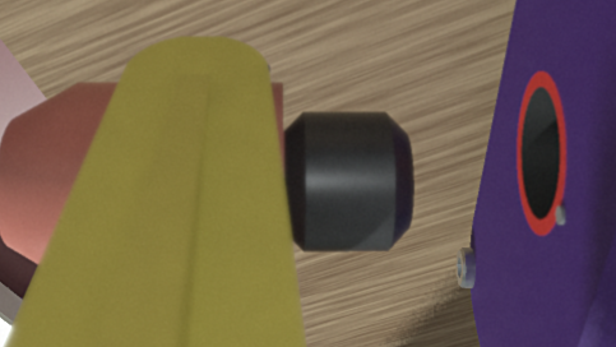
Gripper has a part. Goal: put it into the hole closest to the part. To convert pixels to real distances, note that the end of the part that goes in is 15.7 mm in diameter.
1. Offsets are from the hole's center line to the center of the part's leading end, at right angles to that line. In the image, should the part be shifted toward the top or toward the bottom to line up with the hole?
Toward the top
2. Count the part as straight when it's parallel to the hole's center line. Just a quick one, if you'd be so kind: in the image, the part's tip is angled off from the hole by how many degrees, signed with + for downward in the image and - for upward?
-2°
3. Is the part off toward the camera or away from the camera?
toward the camera
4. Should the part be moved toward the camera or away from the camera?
away from the camera
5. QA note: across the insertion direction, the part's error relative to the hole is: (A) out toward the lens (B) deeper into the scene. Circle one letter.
A
